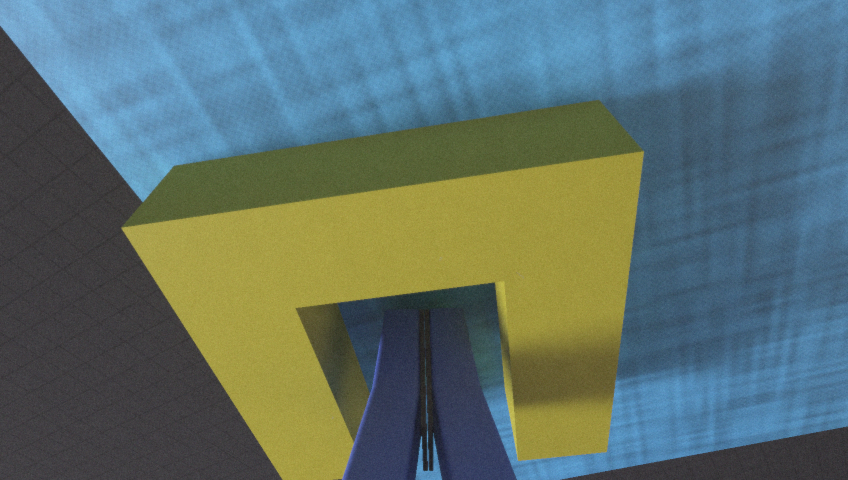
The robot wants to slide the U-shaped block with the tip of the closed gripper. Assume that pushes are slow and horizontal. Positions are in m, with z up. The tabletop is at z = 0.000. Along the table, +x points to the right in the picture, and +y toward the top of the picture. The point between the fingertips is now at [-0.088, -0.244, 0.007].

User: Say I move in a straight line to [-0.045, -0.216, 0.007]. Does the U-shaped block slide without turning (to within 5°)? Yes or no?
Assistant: No

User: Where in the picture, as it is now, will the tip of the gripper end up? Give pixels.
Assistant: [599, 254]

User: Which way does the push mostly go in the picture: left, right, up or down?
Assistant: right

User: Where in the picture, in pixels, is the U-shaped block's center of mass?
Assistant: [410, 306]

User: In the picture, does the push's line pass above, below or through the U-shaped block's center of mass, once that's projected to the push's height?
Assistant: Below it
